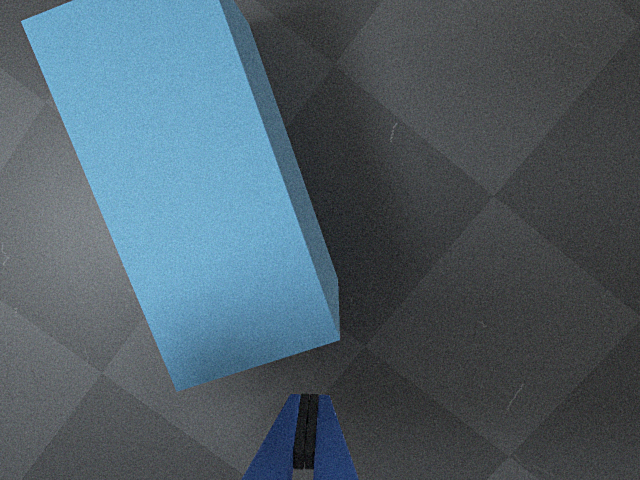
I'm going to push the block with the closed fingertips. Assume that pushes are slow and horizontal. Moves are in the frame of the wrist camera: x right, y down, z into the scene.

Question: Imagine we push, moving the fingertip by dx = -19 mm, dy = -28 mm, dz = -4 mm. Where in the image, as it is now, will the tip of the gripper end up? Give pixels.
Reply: (229, 289)

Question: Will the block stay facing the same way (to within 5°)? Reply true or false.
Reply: false
